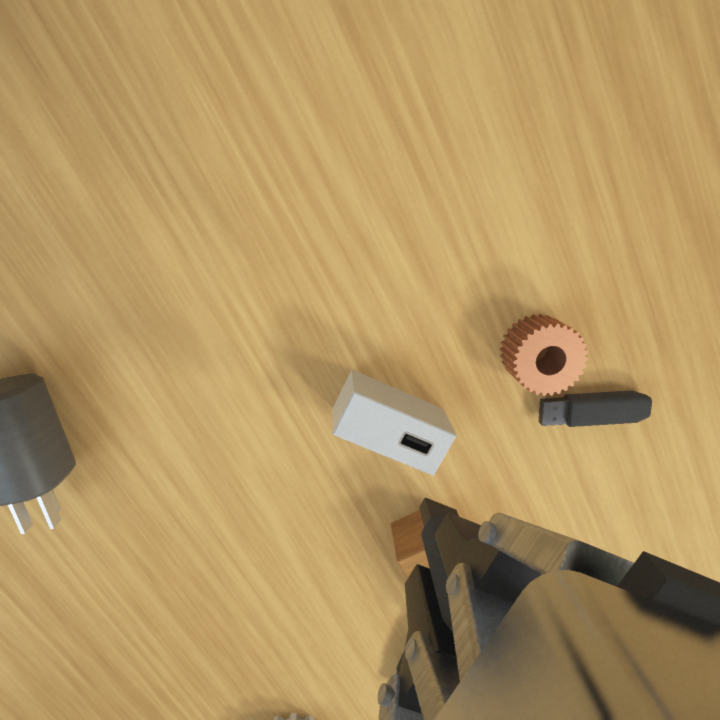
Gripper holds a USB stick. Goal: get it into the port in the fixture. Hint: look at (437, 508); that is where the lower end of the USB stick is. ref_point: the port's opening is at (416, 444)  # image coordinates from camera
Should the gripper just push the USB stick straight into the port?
Yes. It's lined up and straight, so slide it straight in.
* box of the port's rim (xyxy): [399, 433, 432, 454]
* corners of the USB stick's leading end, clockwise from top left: (424, 496), (456, 509), (450, 520), (418, 507)
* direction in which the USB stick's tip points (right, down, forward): [-0.05, -0.30, 0.95]
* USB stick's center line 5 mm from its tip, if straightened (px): (440, 517)
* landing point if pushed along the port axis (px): (416, 444)
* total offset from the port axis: 0.3 mm
